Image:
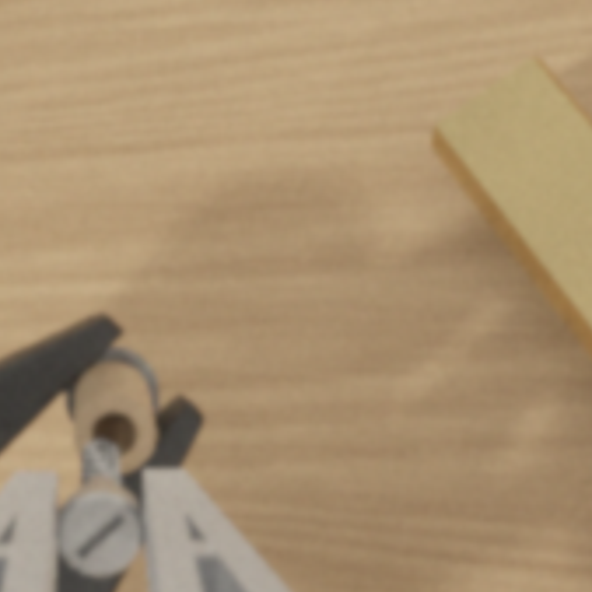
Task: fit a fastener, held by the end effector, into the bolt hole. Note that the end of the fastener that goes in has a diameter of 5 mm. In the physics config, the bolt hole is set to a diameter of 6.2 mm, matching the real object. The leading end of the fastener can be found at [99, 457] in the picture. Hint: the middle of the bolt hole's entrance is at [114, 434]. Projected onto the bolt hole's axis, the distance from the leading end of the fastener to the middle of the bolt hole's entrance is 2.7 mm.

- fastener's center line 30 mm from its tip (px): [100, 535]
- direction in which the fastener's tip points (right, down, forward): [0.01, -0.32, 0.95]

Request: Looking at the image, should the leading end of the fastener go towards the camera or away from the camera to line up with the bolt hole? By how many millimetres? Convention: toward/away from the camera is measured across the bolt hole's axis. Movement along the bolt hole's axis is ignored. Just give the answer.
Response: towards, 2.3 mm

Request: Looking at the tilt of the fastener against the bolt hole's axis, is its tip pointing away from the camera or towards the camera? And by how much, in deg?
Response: 0°
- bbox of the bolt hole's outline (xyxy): [90, 411, 138, 457]
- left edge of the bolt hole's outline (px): [90, 435]
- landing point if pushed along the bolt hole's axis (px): [99, 451]
